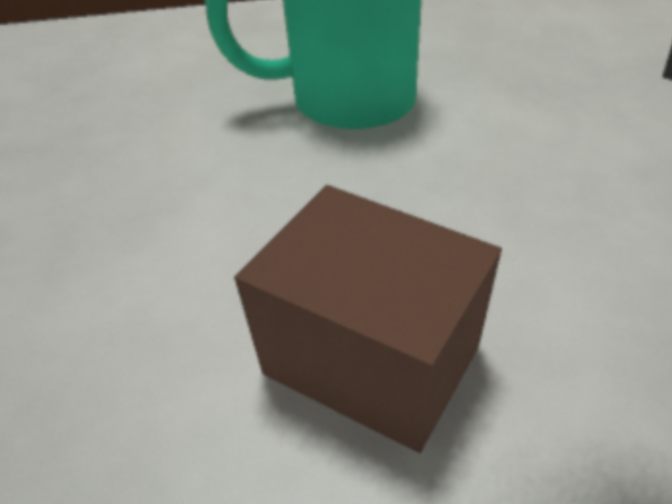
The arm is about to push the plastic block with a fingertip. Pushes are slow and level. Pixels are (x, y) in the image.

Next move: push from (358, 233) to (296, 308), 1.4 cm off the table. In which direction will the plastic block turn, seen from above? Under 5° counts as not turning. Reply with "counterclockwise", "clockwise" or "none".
counterclockwise
